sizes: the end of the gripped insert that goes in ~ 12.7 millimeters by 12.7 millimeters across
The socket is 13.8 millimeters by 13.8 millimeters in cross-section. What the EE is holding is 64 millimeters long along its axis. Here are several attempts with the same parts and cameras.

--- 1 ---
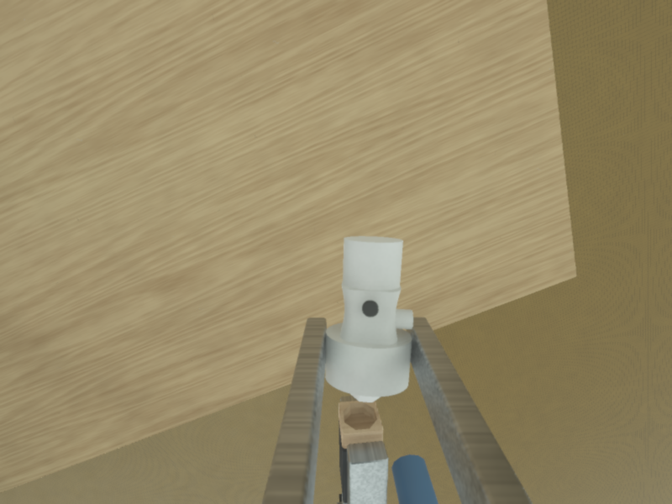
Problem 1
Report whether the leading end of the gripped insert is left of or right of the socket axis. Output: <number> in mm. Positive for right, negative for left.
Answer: 2
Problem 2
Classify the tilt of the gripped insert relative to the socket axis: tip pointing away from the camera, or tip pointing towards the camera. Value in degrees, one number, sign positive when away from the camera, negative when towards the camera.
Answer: -3
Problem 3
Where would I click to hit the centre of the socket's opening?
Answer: [359, 415]
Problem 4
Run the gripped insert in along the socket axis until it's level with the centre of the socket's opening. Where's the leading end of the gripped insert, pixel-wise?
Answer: [365, 416]

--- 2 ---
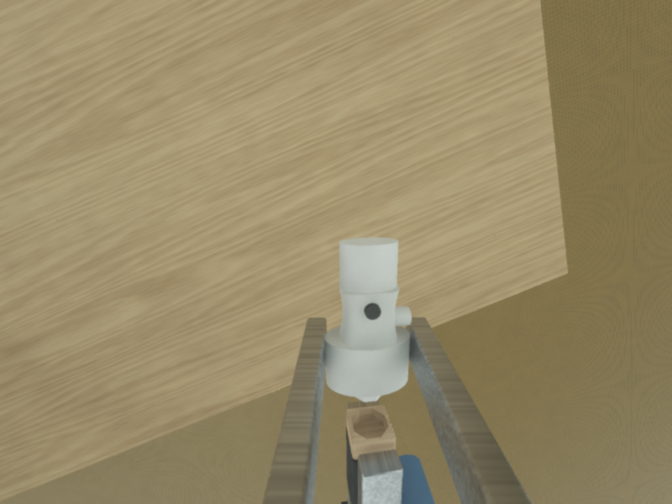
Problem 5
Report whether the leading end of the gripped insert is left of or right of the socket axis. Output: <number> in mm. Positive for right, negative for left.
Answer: -1
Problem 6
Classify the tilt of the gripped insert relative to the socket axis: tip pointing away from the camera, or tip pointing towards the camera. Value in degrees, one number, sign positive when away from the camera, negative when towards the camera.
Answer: 0
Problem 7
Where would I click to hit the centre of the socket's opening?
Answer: [369, 422]
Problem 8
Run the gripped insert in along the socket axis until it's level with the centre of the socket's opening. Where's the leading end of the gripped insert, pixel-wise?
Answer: [366, 408]
